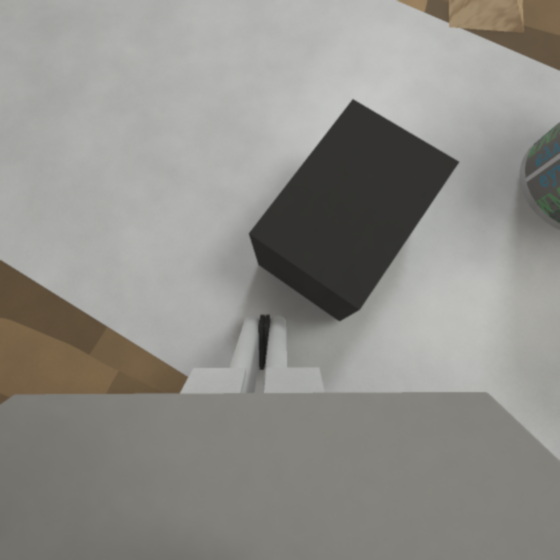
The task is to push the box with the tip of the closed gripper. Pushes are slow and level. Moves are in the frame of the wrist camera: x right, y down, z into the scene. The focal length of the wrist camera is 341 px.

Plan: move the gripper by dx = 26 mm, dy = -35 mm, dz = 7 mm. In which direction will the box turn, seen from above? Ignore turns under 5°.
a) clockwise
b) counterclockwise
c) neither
c

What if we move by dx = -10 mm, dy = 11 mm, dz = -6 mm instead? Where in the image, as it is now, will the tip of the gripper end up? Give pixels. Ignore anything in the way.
[245, 358]

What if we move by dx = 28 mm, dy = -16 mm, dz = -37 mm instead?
[329, 310]
